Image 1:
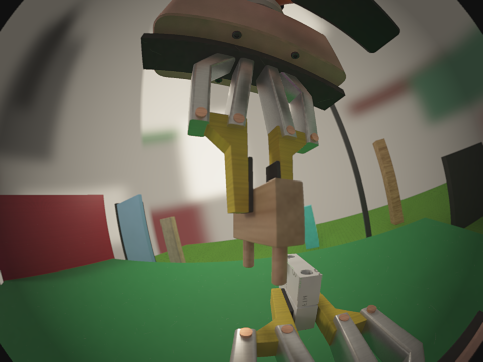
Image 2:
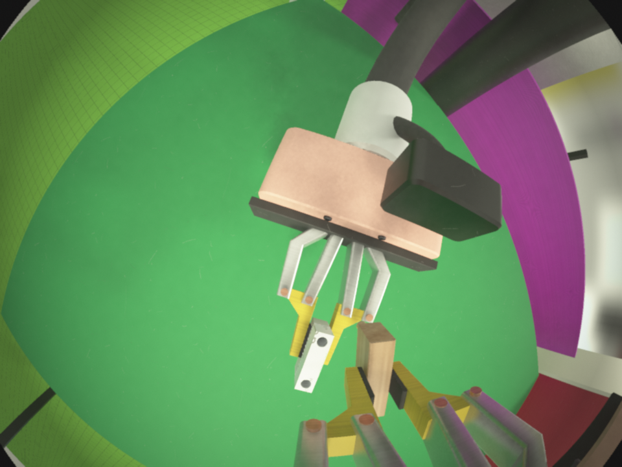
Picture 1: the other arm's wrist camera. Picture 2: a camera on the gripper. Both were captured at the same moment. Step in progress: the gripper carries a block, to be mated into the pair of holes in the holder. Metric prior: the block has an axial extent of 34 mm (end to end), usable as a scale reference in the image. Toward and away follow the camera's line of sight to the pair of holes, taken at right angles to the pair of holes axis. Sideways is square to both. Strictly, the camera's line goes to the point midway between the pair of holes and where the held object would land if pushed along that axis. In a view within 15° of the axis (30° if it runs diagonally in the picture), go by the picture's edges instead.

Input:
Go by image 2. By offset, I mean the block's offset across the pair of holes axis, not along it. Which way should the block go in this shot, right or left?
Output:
It should go left.

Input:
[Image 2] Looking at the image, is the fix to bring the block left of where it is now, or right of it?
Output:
The fix is to bring it left.

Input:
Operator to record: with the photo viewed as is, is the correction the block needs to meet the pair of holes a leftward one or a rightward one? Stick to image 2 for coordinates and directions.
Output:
Leftward

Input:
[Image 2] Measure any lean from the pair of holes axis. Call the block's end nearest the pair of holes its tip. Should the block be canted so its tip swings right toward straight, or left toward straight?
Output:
Left

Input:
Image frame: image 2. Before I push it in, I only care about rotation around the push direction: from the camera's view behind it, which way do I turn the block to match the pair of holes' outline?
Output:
Clockwise

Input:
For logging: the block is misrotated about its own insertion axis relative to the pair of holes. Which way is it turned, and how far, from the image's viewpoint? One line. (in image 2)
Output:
counterclockwise 19.5 degrees

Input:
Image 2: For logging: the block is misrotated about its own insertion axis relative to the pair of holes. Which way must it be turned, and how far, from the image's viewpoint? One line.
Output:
clockwise 19.5 degrees

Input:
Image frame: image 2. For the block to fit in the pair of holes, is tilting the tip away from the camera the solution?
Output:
Yes
